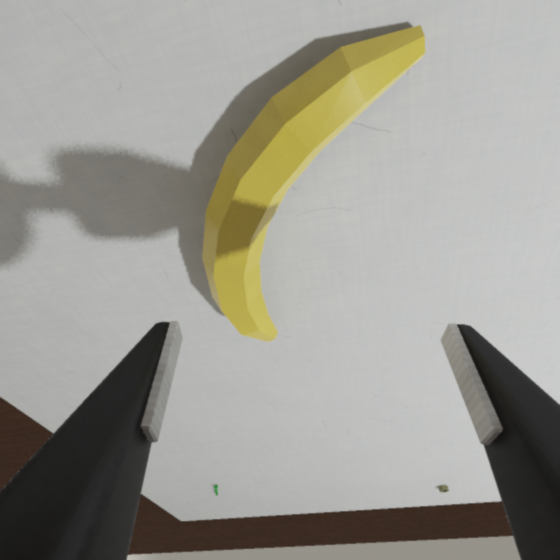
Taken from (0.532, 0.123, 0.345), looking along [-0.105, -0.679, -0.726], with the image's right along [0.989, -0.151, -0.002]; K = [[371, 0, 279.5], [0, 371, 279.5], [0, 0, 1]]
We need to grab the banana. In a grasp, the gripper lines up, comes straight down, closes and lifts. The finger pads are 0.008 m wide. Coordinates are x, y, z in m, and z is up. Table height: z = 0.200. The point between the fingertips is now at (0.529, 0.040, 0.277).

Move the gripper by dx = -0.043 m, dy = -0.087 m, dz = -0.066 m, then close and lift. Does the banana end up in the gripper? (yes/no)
no

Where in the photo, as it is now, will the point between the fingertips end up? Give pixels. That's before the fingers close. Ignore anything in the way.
(245, 341)

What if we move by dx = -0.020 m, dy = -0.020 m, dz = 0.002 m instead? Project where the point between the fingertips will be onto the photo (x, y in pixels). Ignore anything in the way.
(256, 380)

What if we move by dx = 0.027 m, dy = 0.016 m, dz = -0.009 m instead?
(406, 256)

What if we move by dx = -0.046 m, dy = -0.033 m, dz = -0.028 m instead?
(203, 336)

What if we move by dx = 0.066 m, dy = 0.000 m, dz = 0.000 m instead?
(557, 306)

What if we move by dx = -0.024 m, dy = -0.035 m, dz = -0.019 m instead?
(256, 352)

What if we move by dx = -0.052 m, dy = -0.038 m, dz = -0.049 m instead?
(202, 308)
